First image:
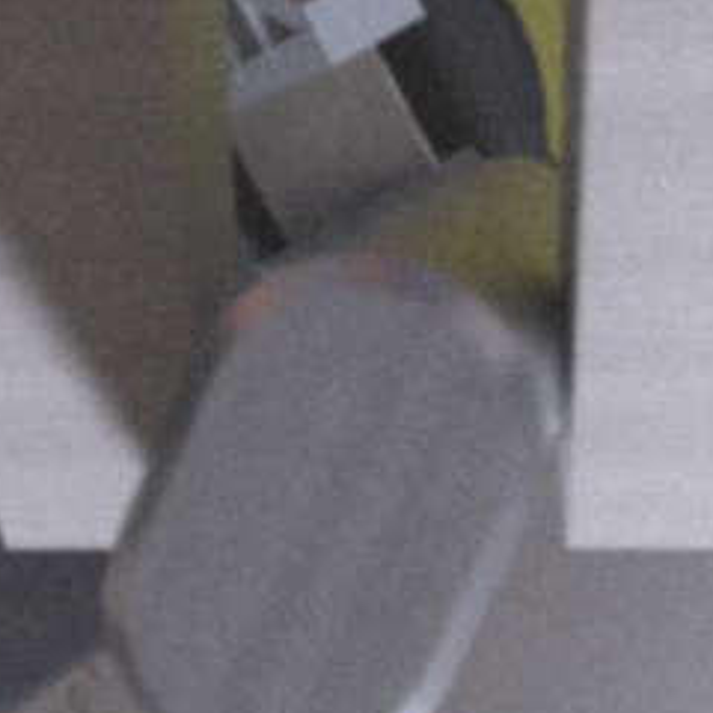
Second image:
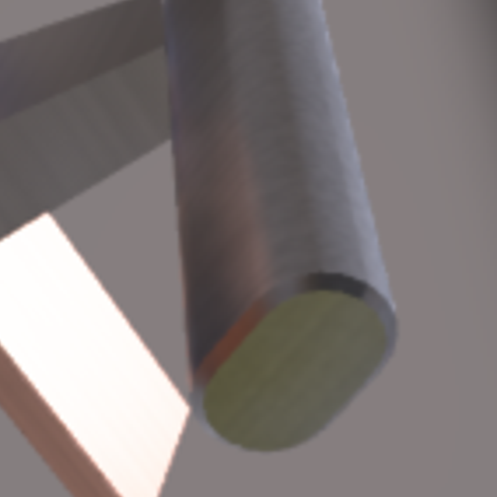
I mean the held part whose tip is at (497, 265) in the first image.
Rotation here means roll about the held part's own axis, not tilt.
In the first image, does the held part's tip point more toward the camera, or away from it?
away
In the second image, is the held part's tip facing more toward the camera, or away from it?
toward
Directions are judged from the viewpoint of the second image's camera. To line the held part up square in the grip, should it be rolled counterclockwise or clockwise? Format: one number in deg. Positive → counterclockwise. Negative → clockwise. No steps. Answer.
-25
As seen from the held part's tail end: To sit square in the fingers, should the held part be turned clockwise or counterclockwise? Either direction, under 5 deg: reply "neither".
counterclockwise
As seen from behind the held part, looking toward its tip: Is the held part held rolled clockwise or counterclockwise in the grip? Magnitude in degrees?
25 deg clockwise
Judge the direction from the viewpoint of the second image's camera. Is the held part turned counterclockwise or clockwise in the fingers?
counterclockwise
